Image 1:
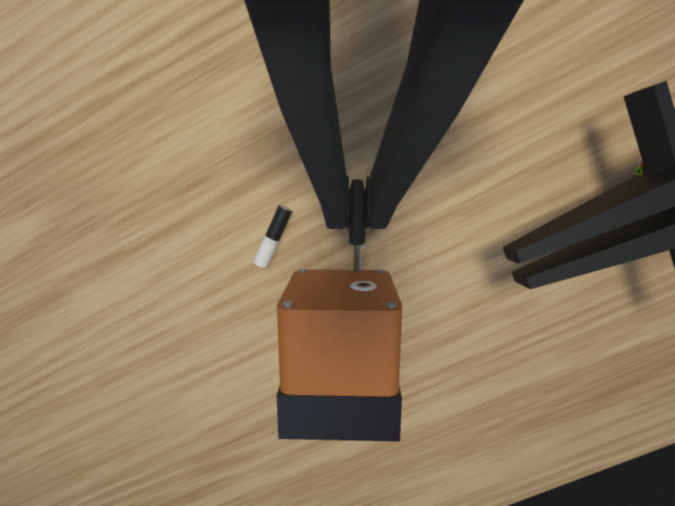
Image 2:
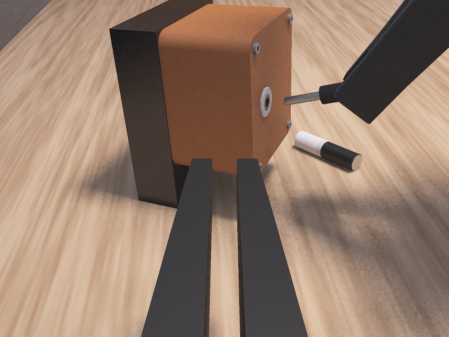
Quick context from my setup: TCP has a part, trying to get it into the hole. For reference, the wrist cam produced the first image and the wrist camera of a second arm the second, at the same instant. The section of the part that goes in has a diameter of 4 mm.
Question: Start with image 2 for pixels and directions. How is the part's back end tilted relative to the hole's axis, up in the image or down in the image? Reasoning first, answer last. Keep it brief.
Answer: Tip at (285, 101)
20 mm back along its center line: (326, 94)
If it were straight, that would be at (327, 106)
The difference has a component of 11.7 px up in the image
At about 2.24 px/mm, that's 11.7 / 2.24 = 5.2 mm
Its back end leans asin(5.2 / 20) = 15° that way, so its tip points down in the image
Final answer: Up

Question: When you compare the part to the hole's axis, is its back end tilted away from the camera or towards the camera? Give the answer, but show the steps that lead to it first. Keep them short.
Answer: If it were straight, the part would be seen about 74° from end-on
It's seen about 69° from end-on
Its back end leans 74 - 69 = 5° towards the camera, so its tip points away from the camera
Final answer: Towards

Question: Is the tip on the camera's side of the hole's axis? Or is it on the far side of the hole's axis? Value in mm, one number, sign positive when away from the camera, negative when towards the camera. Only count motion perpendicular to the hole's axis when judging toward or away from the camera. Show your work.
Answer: Image 2: tip at (285, 101), hole at (267, 102)
Image 1: tip at (356, 271), hole at (363, 284)
Let g be the gap along the axis, d the offset away from image 2's camera, and s the offset downward in image 2
s ≈ -1.3 mm
In image 2 it looks 8.3 mm out along the axis: 0.95 g + 0.31 d = 8.3
In image 1 it looks -3.7 mm across the axis (right is positive): -0.93 d + 0.38 s = -3.7
Solving: g = 7.6 mm, d = 3.4 mm
Final answer: 3.4
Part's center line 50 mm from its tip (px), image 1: (357, 182)
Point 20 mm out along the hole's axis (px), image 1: (364, 249)
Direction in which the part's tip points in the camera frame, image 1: [0.02, 0.87, 0.49]
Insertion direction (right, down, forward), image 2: [-0.92, -0.16, 0.37]
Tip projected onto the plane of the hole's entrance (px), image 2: (269, 99)
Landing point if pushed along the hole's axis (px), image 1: (356, 284)

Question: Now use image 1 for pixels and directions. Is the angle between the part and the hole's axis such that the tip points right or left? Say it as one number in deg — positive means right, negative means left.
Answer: 0
